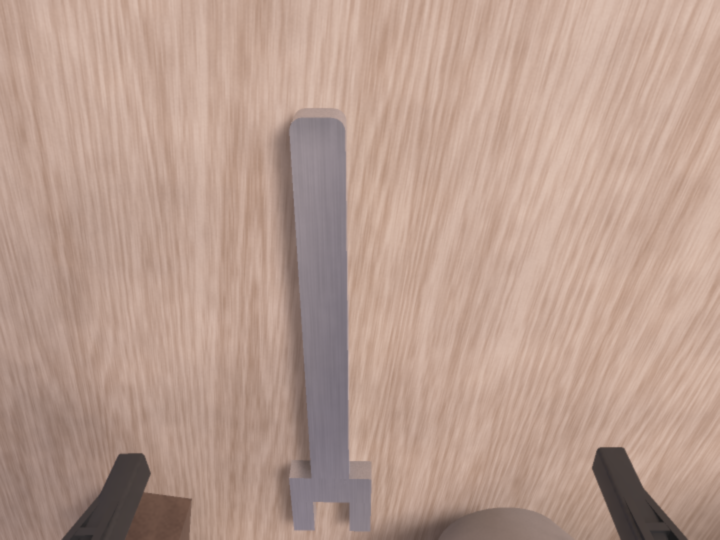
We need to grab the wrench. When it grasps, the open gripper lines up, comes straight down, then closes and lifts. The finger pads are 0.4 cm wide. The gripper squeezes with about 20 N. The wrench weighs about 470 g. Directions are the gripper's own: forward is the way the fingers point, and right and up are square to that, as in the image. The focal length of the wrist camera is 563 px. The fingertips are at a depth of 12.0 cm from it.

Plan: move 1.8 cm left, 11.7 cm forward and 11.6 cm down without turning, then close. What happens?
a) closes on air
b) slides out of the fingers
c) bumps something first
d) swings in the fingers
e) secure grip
e

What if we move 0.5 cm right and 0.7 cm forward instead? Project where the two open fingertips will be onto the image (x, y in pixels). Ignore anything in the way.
(181, 435) and (604, 429)

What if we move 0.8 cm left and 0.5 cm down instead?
(117, 478) and (550, 473)
